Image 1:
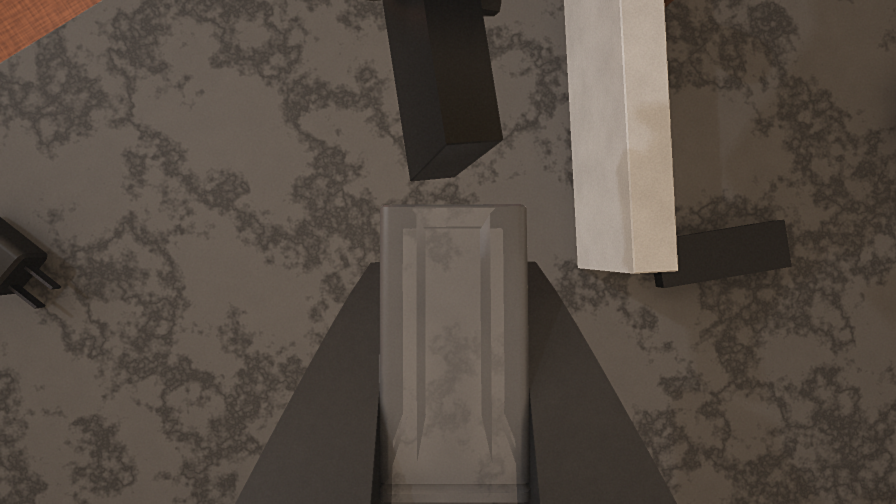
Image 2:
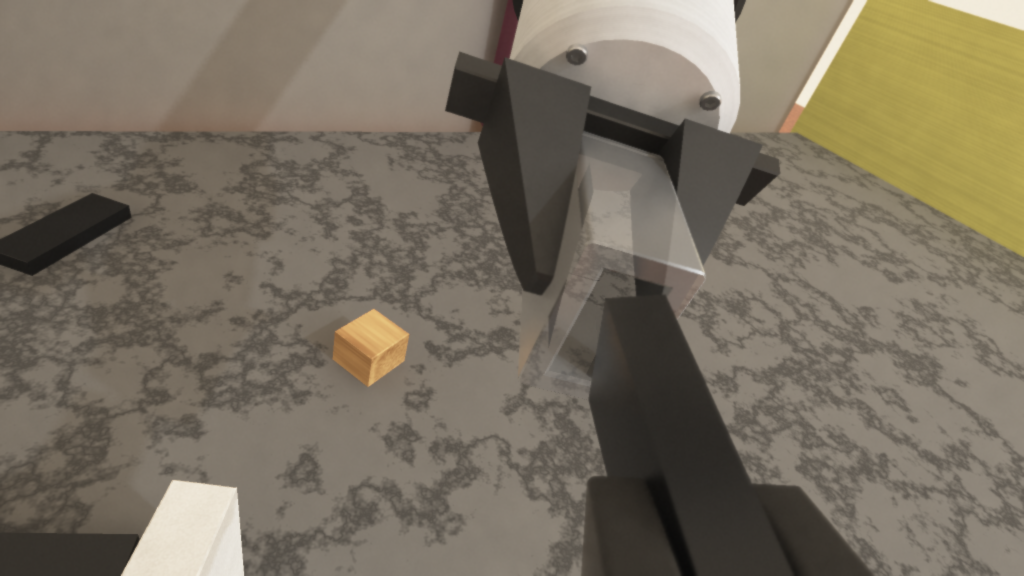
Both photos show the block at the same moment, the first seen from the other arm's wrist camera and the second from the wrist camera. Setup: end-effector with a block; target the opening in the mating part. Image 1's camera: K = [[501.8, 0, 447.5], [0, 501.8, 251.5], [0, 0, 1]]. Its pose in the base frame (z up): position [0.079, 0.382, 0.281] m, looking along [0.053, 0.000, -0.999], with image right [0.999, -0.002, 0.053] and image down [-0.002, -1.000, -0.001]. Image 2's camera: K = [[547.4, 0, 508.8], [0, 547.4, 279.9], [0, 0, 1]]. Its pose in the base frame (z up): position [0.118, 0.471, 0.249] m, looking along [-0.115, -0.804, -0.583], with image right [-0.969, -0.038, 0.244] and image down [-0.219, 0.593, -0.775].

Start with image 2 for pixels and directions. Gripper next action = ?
Tilt the block's rear end 8 degrees left and 4 degrees towards the camera, pivoting on its tip. Twist it 17 degrees clockwise, as seen from its rear end. Shift the block 3.2 mm left and 5.2 mm away from the camera. Then slide it straight in.
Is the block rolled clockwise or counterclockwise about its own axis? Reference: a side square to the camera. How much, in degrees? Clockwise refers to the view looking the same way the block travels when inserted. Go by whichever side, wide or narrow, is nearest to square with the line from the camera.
clockwise, 20 degrees
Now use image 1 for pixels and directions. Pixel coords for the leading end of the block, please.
(451, 163)
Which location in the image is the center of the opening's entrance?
(452, 218)
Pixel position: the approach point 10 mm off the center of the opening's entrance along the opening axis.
(452, 168)
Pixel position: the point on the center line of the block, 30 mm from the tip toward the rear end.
(426, 8)
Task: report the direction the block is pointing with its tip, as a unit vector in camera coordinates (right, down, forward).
[0.15, 0.99, -0.04]
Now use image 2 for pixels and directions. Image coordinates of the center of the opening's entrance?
(603, 334)
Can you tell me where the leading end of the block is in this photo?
(623, 350)
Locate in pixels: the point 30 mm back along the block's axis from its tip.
(677, 514)
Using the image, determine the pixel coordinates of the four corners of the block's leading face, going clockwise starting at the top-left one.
(605, 297), (665, 293), (638, 394), (588, 398)
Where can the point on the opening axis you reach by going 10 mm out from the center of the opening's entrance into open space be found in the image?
(607, 373)
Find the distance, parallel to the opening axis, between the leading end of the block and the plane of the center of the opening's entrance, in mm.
9.7 mm
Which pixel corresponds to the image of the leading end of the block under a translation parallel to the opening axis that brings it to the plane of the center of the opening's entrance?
(617, 313)
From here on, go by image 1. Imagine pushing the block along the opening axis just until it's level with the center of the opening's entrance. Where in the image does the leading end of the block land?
(451, 215)
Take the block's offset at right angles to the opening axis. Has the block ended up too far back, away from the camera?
No
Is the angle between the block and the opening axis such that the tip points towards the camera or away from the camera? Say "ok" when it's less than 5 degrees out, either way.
ok
